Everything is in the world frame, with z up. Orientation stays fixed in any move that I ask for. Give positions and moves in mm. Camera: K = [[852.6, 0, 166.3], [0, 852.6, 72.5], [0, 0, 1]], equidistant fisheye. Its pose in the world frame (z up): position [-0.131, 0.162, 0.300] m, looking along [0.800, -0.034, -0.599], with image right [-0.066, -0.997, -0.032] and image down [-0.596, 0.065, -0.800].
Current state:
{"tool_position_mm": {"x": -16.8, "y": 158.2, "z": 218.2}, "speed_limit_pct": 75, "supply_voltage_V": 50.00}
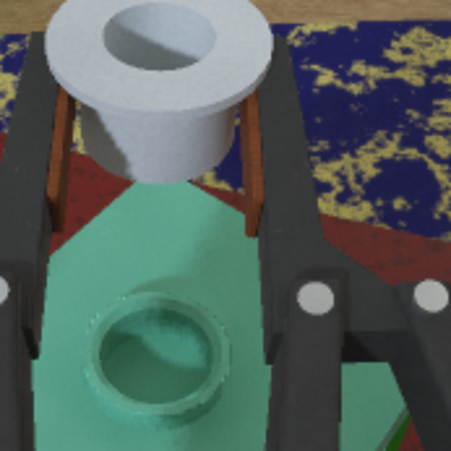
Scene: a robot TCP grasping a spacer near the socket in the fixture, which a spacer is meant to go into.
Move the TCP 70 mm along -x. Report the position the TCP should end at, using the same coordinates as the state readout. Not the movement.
{"x": -86.8, "y": 158.2, "z": 218.2}
